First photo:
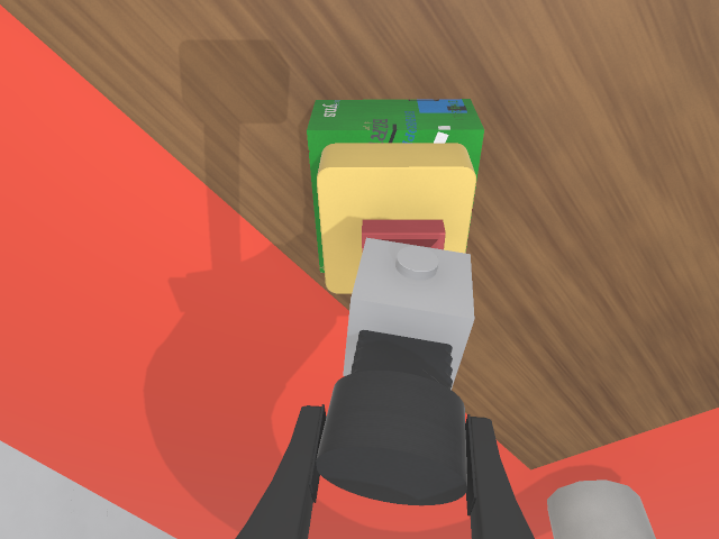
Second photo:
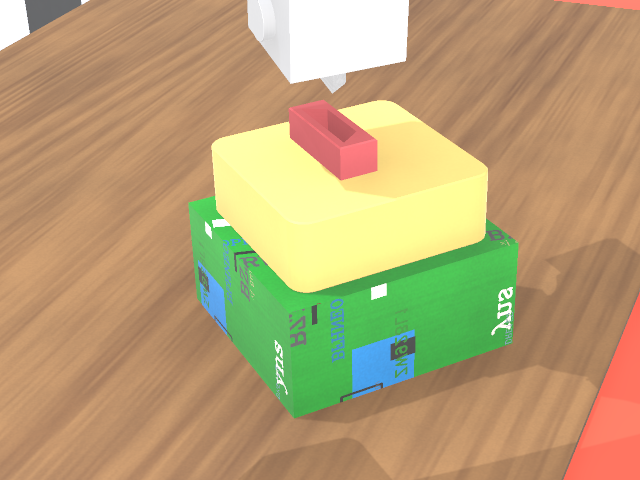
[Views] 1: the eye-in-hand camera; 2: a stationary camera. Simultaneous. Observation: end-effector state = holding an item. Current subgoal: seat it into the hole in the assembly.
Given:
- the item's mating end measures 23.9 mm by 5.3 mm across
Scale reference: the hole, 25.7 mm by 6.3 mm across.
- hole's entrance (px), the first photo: (403, 246)
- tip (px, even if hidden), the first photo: (411, 269)
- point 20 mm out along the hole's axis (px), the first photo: (405, 281)
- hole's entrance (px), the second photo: (331, 122)
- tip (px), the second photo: (325, 71)
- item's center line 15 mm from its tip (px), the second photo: (325, 21)
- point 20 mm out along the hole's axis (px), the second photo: (329, 53)
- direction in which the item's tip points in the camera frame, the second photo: [0.00, 0.79, 0.61]
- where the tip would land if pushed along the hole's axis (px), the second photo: (326, 119)
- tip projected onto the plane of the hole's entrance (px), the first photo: (409, 245)

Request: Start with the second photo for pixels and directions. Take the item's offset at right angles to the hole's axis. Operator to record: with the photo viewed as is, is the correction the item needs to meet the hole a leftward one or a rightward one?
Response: Rightward

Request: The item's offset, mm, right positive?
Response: -1.4 mm

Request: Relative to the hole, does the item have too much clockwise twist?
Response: Yes.

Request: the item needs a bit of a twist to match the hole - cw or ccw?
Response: ccw

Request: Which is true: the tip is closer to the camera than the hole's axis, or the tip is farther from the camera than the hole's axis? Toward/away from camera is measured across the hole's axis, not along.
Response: farther

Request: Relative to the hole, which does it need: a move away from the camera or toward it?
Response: toward

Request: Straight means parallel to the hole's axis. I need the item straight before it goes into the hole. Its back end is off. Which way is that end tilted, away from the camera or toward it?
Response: Toward the camera.

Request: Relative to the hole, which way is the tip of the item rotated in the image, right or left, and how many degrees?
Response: Left, 2 degrees

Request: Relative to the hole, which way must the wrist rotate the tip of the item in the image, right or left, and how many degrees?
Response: Right, 2 degrees
